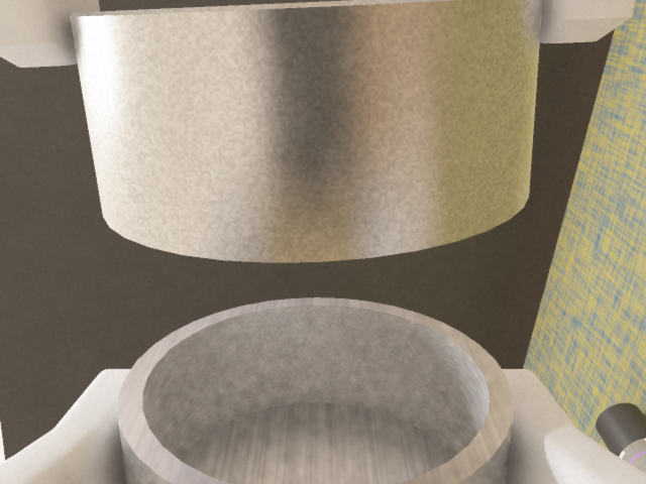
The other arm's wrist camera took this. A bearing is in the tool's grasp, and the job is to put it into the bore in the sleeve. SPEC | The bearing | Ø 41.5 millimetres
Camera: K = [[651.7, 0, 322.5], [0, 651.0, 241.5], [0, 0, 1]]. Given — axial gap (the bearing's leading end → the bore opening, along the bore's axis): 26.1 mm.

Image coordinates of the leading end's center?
(315, 186)

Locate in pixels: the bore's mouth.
(316, 377)

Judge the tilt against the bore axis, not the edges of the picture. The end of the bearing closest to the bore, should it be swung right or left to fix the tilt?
It should be swung left.

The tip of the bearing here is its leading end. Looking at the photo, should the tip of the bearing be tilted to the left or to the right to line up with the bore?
To the left.

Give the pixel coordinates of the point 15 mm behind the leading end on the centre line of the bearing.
(308, 31)

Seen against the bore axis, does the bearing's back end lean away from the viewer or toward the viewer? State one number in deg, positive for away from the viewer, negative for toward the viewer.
0

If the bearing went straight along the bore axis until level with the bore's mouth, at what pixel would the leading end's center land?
(316, 405)

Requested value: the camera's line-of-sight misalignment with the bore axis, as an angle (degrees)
59°

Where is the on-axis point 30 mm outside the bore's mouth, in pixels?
(315, 137)

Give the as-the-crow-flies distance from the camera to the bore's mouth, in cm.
8.3 cm

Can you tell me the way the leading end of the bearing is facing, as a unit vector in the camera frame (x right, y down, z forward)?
[0.04, 0.94, 0.35]

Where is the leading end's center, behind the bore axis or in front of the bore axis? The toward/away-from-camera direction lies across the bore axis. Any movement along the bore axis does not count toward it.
In front

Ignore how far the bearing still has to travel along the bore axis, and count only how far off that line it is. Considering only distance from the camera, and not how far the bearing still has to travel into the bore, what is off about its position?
It is too close to the camera
